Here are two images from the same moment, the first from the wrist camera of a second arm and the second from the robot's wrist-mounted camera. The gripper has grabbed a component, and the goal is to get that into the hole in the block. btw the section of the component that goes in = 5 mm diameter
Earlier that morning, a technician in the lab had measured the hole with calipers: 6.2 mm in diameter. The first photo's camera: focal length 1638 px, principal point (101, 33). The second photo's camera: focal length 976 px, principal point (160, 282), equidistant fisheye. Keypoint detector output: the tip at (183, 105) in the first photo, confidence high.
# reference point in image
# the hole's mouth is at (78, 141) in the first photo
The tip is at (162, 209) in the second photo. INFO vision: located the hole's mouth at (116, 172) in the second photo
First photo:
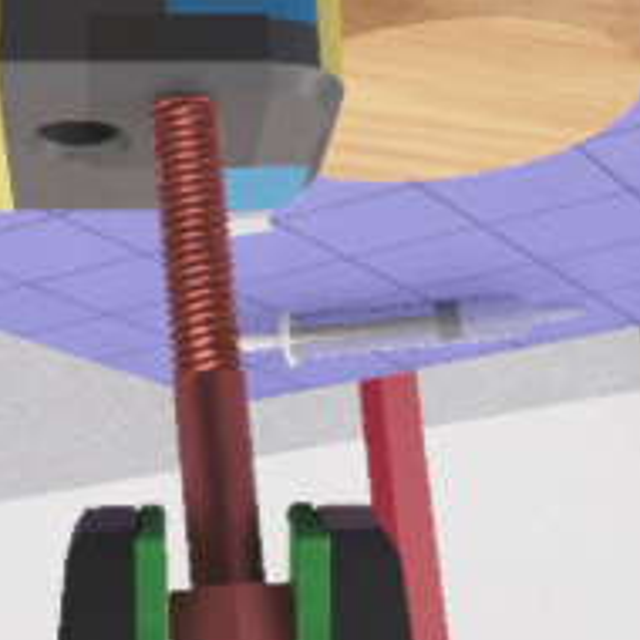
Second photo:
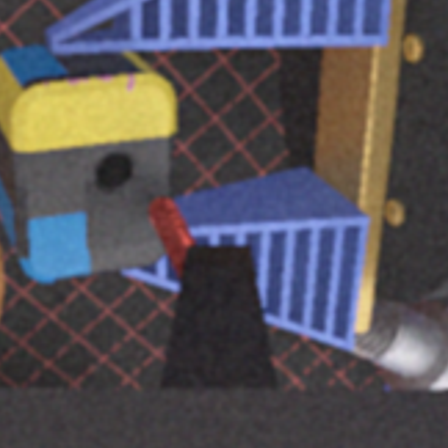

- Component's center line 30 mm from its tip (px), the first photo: (225, 550)
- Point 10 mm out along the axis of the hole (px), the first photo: (77, 270)
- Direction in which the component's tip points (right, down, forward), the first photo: [-0.07, -0.93, 0.36]
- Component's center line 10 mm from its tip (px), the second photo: (176, 238)
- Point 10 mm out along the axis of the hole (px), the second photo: (135, 196)
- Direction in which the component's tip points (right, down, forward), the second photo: [-0.23, -0.54, 0.81]
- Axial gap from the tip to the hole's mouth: 0 mm
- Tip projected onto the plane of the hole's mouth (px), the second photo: (161, 208)
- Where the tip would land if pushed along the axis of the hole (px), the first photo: (183, 99)

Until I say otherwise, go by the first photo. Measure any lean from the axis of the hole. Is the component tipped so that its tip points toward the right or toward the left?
Its tip points toward the left.

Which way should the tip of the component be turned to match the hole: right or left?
Right

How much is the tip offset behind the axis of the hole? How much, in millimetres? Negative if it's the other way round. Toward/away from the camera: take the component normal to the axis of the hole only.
-8

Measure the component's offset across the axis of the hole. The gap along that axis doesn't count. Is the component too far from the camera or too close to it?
Too close to the camera, by 8 mm.

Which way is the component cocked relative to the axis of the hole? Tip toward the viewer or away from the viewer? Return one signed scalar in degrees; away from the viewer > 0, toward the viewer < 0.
-5
